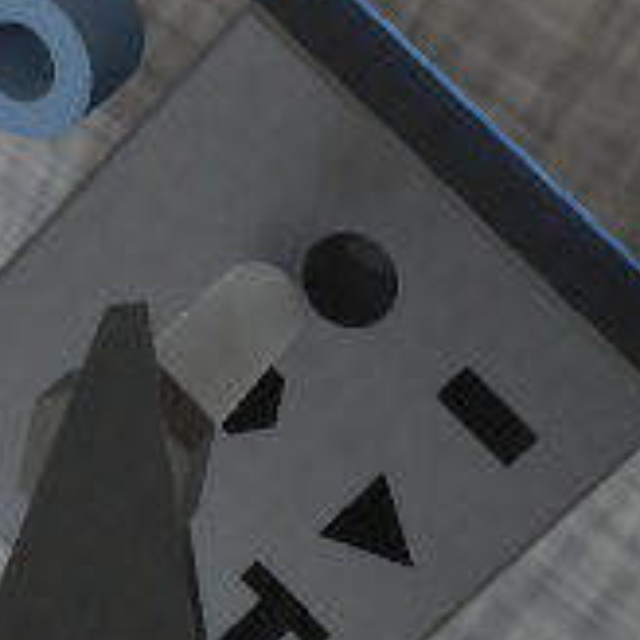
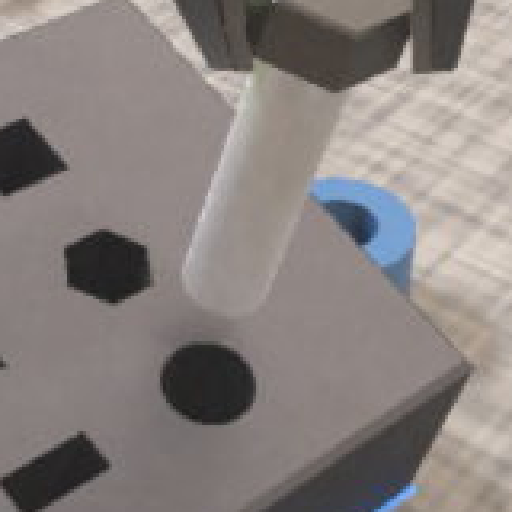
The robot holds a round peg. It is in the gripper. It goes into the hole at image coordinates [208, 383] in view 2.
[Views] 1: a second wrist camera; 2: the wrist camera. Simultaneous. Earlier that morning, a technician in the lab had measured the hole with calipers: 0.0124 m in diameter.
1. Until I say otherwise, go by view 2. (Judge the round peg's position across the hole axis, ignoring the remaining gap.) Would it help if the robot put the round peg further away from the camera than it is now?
No

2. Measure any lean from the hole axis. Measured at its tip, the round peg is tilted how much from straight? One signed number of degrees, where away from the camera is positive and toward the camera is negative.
-2.2°

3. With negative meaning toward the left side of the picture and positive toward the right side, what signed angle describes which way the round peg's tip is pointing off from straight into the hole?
-1.6°

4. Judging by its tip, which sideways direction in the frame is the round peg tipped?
Left
